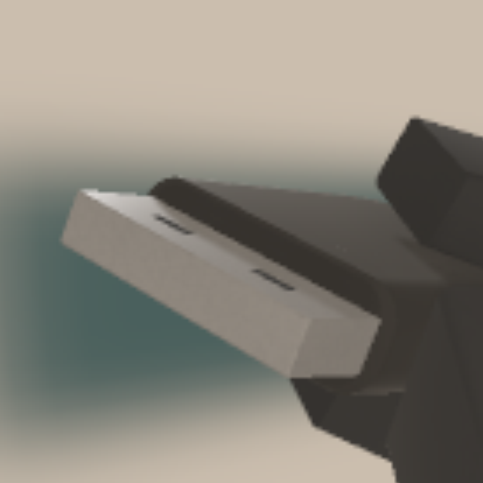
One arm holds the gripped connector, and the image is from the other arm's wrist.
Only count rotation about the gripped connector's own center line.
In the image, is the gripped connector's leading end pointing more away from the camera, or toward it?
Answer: Toward

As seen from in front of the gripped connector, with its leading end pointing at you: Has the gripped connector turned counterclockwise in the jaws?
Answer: Yes

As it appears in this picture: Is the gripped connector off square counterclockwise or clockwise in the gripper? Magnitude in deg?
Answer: Counterclockwise, 10 deg

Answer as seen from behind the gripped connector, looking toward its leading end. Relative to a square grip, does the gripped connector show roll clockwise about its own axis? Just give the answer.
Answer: Yes
